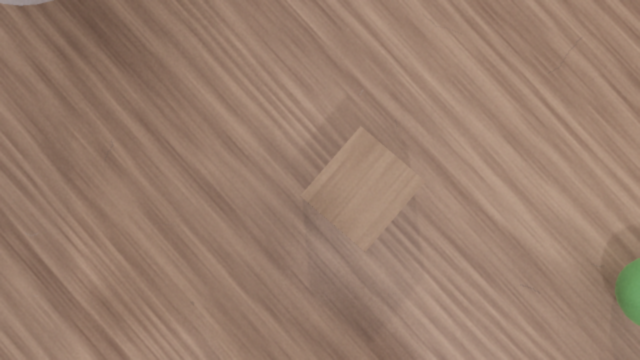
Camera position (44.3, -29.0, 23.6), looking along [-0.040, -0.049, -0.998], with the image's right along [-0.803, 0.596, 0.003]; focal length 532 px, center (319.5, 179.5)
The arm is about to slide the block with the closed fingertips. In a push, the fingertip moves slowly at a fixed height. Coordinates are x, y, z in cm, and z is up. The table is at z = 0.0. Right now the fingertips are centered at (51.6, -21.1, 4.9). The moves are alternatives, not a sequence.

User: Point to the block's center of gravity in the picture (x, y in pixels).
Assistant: (360, 190)

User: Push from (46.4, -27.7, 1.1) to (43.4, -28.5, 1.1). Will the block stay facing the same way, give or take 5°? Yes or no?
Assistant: Yes

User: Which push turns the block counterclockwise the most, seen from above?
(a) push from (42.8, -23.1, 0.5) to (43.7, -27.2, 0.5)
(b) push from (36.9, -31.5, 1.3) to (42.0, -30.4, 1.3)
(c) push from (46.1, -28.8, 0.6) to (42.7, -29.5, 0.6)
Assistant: (b)

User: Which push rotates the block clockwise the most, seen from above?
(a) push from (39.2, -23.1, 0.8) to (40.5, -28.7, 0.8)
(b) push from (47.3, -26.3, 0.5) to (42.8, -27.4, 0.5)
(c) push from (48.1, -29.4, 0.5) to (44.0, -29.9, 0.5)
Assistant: (c)
